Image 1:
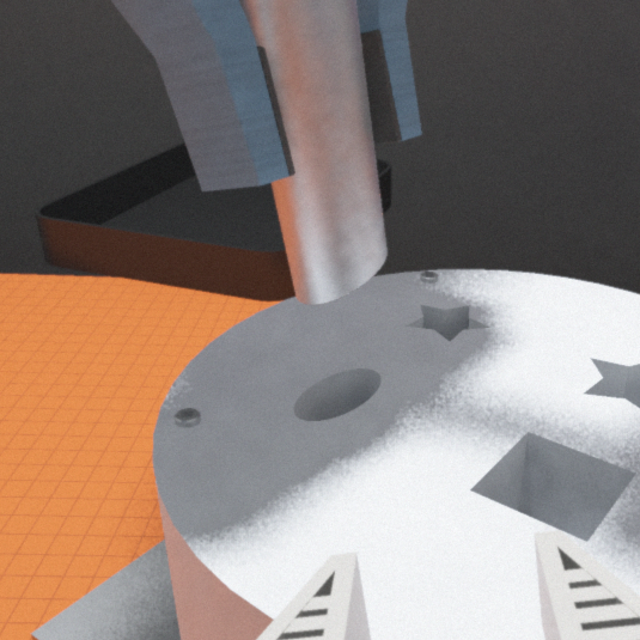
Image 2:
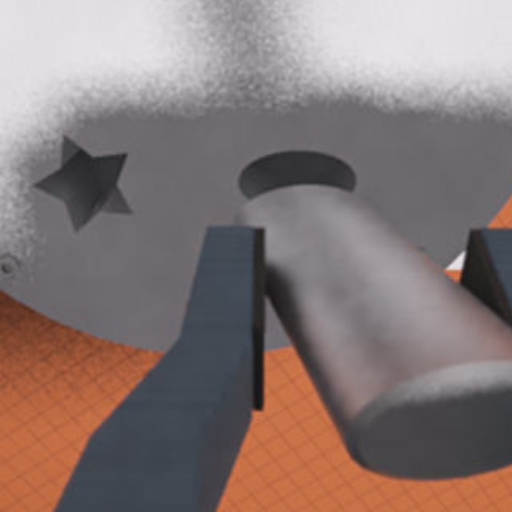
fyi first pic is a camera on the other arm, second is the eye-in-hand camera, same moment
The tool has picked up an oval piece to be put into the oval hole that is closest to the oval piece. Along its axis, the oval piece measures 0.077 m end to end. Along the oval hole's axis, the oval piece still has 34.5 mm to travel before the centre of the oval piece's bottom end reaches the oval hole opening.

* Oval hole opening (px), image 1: (338, 393)
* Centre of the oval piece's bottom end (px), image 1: (343, 275)
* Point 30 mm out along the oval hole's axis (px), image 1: (336, 291)
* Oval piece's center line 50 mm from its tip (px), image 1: (309, 73)
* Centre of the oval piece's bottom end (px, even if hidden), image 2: (301, 219)
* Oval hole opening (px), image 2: (297, 181)
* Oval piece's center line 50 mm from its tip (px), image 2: (387, 324)
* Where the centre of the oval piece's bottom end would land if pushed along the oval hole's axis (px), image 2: (295, 175)
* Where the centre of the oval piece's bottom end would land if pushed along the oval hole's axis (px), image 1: (345, 394)

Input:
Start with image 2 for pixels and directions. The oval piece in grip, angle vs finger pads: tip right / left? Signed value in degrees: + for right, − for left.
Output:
-12

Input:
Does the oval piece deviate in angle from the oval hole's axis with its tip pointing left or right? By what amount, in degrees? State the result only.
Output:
Left, 12°

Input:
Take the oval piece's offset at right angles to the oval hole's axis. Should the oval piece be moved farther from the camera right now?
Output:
Yes

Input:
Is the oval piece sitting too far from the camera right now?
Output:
No
